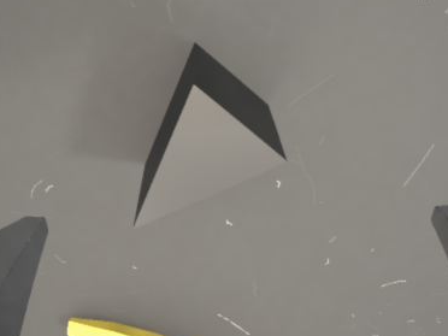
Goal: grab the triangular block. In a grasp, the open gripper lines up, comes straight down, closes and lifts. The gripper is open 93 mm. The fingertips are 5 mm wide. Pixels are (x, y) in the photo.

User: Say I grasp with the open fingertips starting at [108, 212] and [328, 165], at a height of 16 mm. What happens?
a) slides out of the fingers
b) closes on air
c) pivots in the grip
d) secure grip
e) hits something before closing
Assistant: b
